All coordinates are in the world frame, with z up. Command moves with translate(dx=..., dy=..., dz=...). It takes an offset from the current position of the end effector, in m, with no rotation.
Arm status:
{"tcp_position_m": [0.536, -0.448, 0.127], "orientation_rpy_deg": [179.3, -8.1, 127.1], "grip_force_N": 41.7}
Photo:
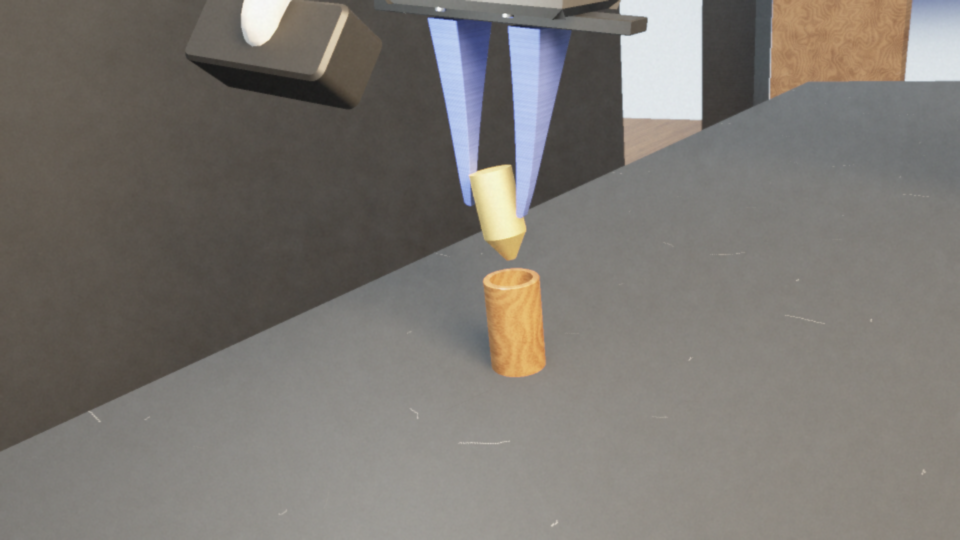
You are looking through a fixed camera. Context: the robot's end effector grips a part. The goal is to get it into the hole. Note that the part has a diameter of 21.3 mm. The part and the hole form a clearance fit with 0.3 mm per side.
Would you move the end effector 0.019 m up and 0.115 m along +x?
translate(dx=0.115, dy=0.000, dz=0.019)
